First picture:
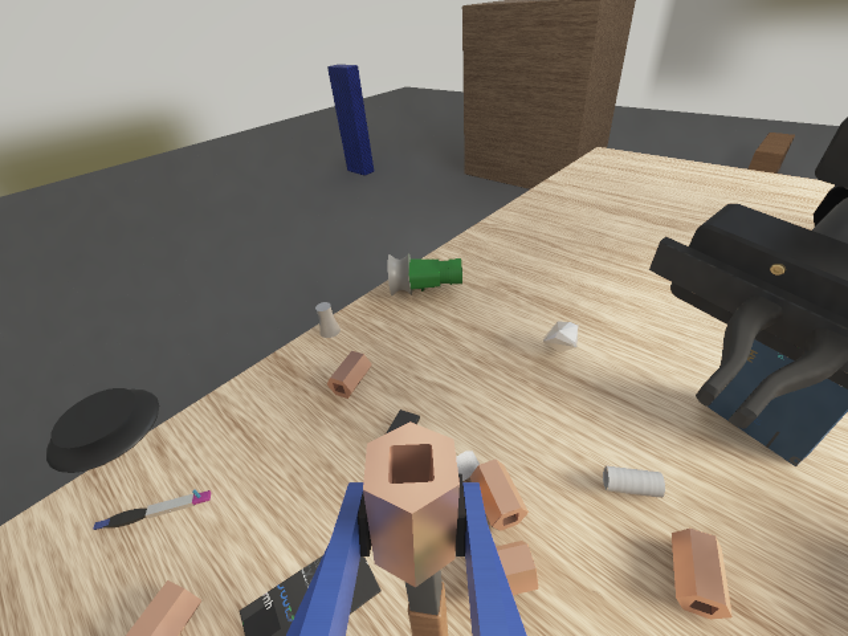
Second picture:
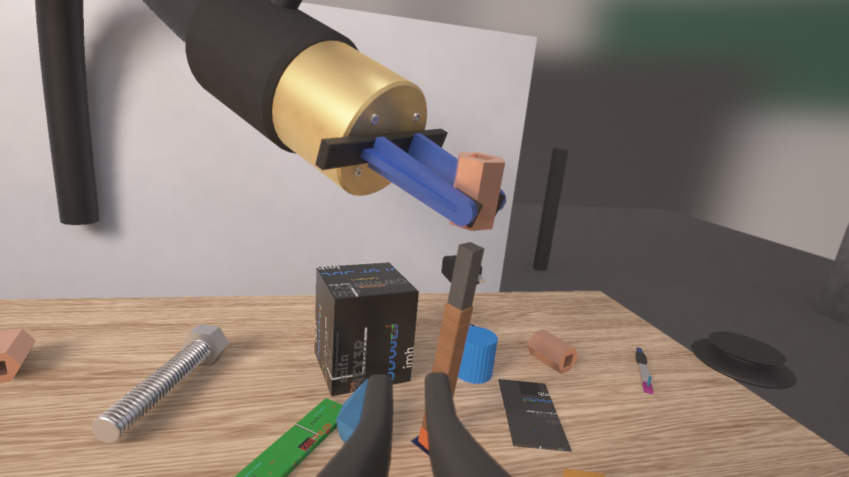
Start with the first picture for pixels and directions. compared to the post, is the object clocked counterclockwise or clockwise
counterclockwise
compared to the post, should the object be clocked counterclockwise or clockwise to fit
clockwise
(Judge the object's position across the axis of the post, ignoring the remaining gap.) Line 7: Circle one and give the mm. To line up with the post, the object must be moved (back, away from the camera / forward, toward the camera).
Back, away from the camera, 3.5 mm
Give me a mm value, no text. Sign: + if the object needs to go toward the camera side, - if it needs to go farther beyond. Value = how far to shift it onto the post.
-3.5
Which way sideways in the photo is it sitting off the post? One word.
left
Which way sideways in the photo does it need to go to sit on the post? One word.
right
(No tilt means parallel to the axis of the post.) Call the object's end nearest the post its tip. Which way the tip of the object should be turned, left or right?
It should be turned to the right.
